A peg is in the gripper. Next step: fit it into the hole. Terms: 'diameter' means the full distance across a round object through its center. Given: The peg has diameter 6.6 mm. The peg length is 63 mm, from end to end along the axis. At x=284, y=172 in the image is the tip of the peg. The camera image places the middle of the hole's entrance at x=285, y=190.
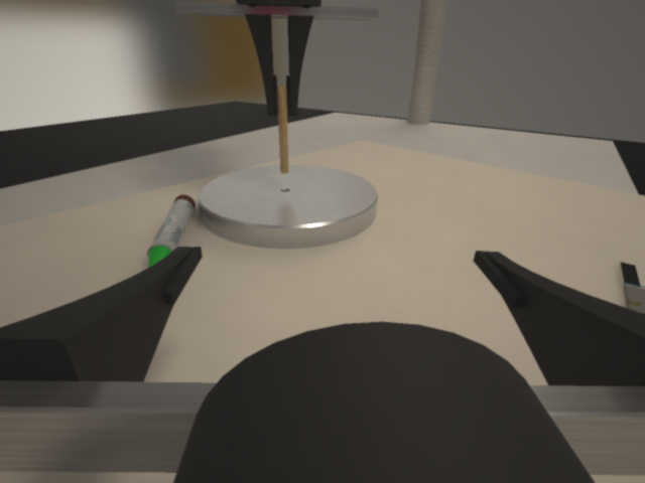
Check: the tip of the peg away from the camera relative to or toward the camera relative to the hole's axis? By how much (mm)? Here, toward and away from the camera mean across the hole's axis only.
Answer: Can't tell exactly from this view: probably between 3 mm toward and 8 mm away. A closer look or another angle would help.

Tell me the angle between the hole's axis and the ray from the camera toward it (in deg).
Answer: 70 deg

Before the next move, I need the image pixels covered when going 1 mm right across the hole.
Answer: 1.2

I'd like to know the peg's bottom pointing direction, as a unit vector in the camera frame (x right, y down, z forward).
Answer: [-0.01, 0.88, 0.48]

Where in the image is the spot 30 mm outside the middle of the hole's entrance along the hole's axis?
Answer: x=284, y=153

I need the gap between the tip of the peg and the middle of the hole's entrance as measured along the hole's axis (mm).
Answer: 15 mm

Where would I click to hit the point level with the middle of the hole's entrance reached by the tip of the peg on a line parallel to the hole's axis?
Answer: x=285, y=190
